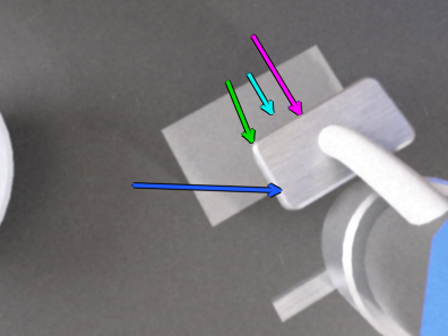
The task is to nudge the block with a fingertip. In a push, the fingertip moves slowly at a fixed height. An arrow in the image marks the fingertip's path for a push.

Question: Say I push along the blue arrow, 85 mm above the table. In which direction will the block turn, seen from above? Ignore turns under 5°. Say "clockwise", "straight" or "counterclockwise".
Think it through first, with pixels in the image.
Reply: The push goes from (134, 185) to (279, 190).
In the image, it goes mostly right.
The center of mass is at (258, 138). Projected to the push's height, it's at (265, 133).
The push's line passes below the center of mass.
Pushing right, below the center of mass, turns it counterclockwise.
Answer: counterclockwise
